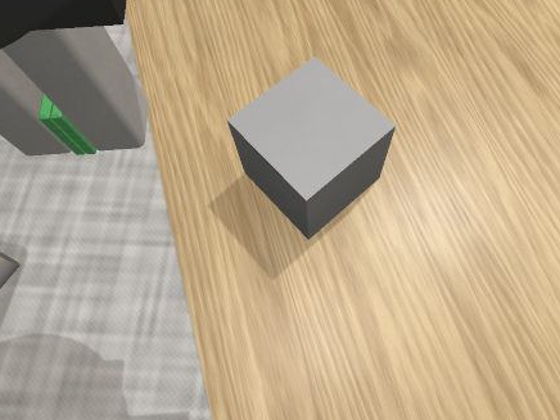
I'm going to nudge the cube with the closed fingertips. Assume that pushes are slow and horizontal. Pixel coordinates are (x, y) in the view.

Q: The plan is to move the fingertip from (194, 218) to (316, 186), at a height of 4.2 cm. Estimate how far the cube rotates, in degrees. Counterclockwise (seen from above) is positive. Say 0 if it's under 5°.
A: 32
